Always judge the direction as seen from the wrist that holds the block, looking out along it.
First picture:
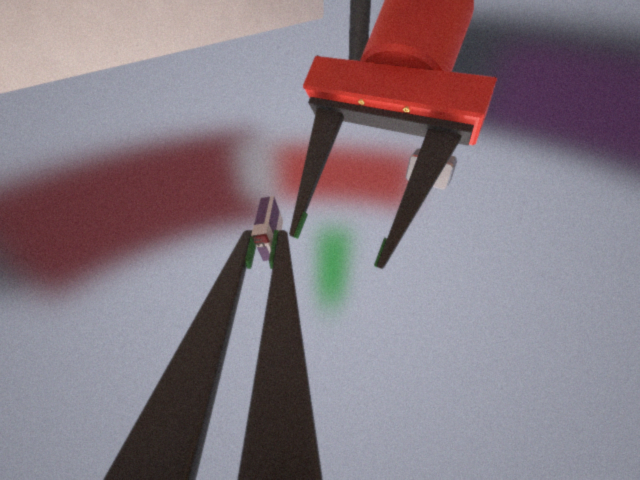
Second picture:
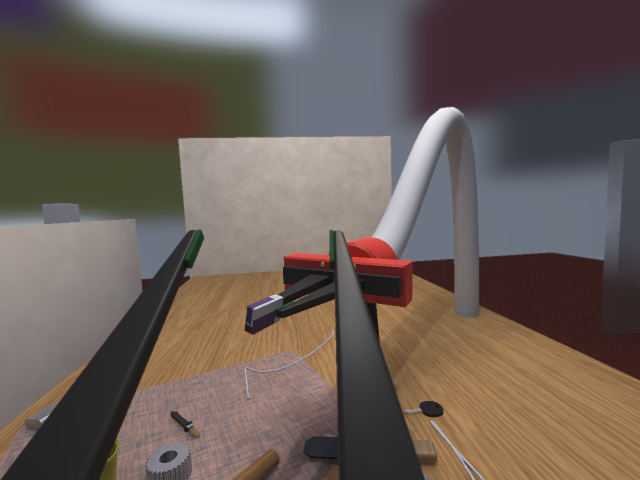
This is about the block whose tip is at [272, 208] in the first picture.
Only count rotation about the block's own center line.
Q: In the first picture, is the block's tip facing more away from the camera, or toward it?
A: Away

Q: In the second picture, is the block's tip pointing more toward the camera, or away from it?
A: Toward

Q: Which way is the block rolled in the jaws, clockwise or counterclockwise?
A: Counterclockwise
